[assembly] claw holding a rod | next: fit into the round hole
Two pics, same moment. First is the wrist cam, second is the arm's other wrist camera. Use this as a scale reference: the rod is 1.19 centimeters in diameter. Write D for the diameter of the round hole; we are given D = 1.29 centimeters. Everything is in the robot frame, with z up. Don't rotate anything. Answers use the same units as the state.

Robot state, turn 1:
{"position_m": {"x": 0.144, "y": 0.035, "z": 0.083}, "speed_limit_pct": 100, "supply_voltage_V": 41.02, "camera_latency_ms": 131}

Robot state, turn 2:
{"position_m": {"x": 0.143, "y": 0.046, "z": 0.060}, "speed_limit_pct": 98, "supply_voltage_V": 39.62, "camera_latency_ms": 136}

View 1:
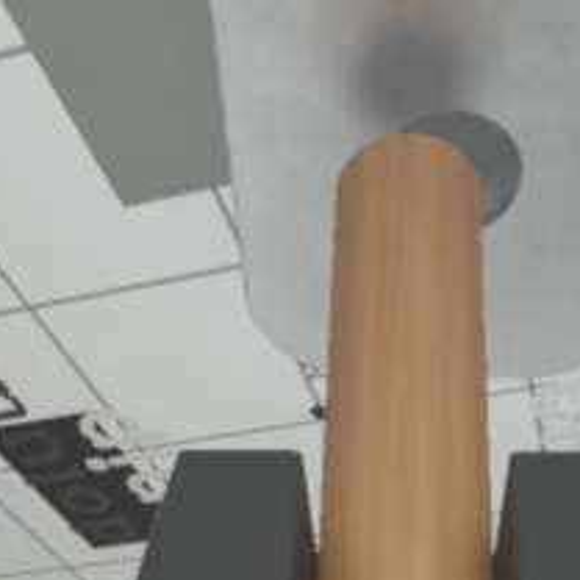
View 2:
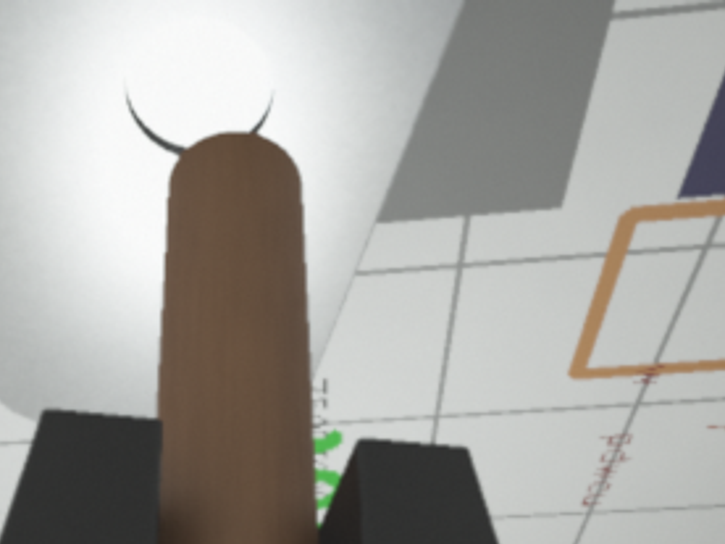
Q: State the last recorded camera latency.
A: 136 ms

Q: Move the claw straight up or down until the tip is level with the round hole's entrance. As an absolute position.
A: {"x": 0.143, "y": 0.046, "z": 0.054}

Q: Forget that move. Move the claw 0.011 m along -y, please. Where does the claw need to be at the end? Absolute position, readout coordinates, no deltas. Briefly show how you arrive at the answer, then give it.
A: Now at {"x": 0.143, "y": 0.046, "z": 0.060}
Move by {"x": 0.000, "y": -0.011, "z": 0.000}
x: 0.143 + 0.000 = 0.143
y: 0.046 - 0.011 = 0.035
z: 0.060 + 0.000 = 0.060
Final answer: {"x": 0.143, "y": 0.035, "z": 0.060}
